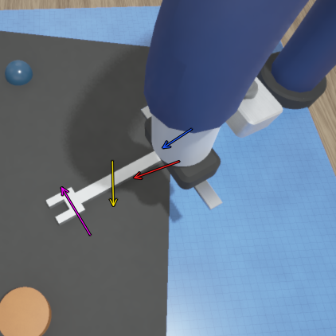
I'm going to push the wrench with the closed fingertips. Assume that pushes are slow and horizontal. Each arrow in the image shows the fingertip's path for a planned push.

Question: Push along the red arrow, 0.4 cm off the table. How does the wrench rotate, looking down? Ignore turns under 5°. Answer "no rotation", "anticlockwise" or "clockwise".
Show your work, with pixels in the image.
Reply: The push goes from (179, 161) to (134, 177).
In the image, it goes mostly left.
The center of mass is at (111, 181).
The push's line passes through the center of mass.
Pushing left, through the center of mass, slides it with almost no turn.
Answer: no rotation
